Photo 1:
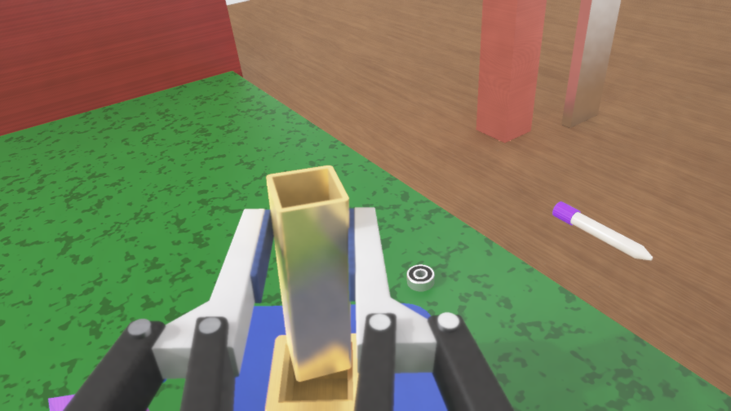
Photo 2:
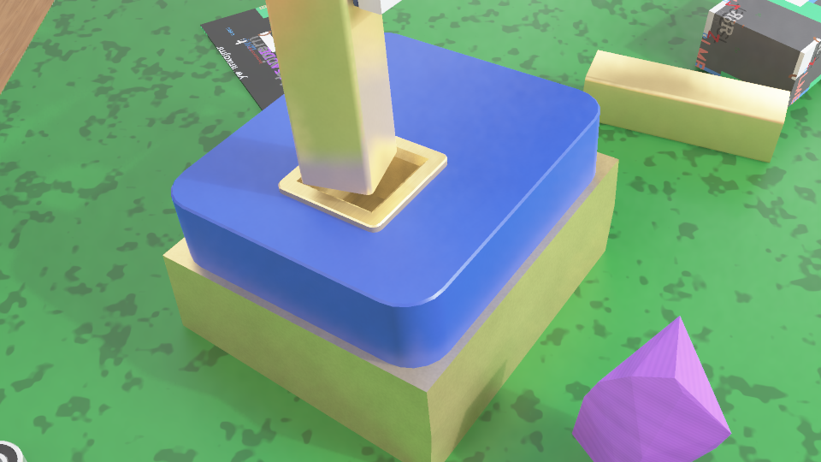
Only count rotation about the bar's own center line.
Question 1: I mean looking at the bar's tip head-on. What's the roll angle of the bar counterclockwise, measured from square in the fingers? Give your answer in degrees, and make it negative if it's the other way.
-15.8
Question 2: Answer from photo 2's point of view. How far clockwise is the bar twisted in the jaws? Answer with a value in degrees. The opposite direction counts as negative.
-15.8
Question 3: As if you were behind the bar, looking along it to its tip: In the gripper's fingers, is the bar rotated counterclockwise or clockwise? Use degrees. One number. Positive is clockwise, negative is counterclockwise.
-15.8
